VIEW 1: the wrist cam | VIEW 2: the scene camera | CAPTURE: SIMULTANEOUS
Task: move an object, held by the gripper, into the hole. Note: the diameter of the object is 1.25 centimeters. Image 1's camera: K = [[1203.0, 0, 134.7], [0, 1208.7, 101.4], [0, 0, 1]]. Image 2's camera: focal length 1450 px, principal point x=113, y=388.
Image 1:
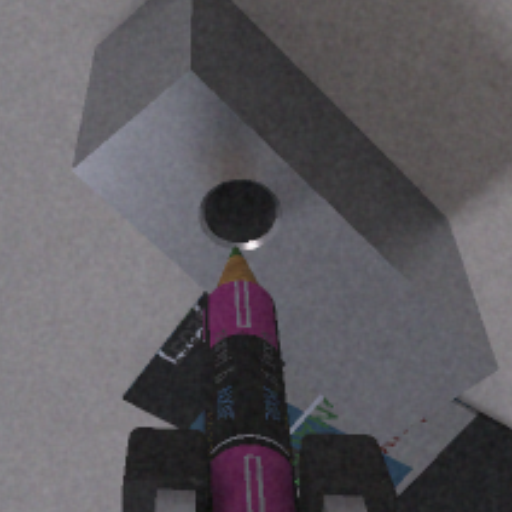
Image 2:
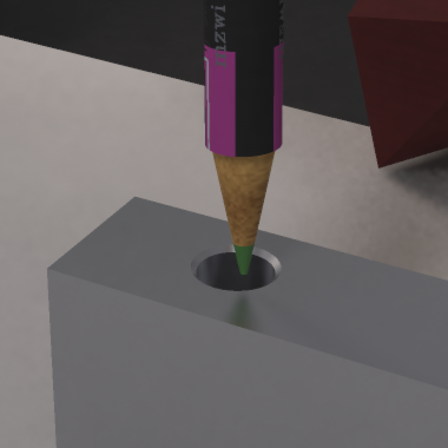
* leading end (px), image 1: x=235, y=249
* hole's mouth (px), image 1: x=240, y=215
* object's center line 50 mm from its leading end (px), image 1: x=245, y=404
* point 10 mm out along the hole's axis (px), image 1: x=241, y=244
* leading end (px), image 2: x=243, y=273
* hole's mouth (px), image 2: x=235, y=267
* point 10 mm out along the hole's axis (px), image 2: x=237, y=216
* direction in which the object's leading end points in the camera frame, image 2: [0.05, 0.87, 0.49]
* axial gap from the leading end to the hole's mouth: 2.4 mm
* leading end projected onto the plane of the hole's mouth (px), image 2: x=243, y=285
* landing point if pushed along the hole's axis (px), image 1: x=235, y=242
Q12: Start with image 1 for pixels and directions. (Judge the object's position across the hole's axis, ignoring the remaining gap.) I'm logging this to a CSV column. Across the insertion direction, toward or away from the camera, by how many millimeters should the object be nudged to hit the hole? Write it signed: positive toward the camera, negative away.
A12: 6.1
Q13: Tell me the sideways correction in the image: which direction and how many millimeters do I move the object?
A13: Right, 1.2 mm
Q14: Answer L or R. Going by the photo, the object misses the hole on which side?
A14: L
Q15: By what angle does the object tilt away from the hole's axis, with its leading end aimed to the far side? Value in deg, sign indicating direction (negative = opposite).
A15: 6
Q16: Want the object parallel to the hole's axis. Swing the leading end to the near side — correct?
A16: yes
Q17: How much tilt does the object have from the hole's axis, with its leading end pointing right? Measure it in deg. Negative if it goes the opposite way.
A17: 0
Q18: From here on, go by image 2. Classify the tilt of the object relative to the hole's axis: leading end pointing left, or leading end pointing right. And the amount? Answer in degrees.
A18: right, 2°
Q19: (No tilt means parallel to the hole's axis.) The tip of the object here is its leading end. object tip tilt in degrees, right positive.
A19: 2
